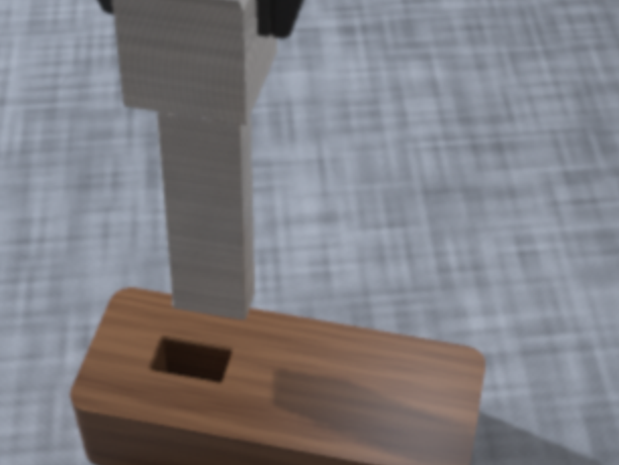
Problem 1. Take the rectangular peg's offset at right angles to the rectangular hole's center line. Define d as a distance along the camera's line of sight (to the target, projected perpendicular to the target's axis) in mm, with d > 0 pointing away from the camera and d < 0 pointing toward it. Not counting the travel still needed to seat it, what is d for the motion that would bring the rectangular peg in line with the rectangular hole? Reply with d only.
-2

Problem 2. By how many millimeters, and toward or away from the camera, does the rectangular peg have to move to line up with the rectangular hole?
2 mm toward the camera.

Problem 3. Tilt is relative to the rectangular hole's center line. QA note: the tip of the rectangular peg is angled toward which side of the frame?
Left

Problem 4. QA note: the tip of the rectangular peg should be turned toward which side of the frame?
Right

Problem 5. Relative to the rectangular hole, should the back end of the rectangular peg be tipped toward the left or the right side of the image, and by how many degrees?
Toward the left side, 2 degrees

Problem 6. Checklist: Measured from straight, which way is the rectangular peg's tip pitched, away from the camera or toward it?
The tip is pitched 6° toward the camera.

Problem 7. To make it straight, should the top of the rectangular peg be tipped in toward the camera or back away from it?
It should be tipped 6 degrees in toward the camera.

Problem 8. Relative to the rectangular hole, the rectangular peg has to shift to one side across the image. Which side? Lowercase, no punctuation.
left
